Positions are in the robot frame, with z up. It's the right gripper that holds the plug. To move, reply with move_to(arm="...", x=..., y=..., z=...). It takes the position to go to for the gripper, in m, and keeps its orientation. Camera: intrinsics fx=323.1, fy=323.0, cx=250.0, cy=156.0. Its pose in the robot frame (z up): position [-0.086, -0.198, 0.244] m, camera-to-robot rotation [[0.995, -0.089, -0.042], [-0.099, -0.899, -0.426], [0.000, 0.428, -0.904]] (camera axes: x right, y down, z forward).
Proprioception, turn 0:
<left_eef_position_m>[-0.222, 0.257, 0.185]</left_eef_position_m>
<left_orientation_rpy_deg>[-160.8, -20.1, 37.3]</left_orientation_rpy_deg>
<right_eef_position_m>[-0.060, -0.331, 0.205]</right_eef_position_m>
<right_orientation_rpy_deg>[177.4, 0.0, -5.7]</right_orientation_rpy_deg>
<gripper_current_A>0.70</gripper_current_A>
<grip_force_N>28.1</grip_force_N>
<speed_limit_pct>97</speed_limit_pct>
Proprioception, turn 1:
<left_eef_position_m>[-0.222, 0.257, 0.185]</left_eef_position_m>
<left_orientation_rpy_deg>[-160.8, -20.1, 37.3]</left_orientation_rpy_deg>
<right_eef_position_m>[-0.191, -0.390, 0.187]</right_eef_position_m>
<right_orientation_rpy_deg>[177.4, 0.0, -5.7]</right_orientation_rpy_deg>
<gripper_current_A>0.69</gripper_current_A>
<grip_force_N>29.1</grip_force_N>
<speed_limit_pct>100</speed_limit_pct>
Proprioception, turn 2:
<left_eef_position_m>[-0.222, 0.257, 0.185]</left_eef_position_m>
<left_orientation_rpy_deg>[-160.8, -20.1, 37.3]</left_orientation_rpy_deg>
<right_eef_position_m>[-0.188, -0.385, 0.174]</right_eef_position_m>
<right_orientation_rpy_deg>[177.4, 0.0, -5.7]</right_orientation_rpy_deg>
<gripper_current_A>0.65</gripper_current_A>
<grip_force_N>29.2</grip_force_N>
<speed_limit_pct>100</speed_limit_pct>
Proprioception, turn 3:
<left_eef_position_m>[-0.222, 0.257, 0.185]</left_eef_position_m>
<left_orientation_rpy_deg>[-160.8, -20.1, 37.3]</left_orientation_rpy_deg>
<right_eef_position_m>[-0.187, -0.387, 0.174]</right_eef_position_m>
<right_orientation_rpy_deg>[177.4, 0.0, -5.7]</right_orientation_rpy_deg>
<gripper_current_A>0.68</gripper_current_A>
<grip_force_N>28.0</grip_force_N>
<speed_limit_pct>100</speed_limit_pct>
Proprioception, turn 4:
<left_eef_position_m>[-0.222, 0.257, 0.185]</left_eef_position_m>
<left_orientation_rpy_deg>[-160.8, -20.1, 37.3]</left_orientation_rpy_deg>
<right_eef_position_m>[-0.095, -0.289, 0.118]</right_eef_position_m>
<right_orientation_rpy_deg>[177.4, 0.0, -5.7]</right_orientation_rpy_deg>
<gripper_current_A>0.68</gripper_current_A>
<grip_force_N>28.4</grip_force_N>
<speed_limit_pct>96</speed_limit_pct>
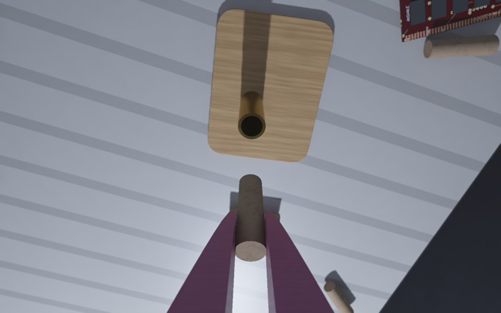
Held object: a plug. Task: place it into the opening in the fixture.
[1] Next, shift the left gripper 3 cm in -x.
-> move_to(arm="left", x=-0.252, y=0.257, z=0.185)
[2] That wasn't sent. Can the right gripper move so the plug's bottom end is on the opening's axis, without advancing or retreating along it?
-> move_to(arm="right", x=-0.092, y=-0.271, z=0.118)
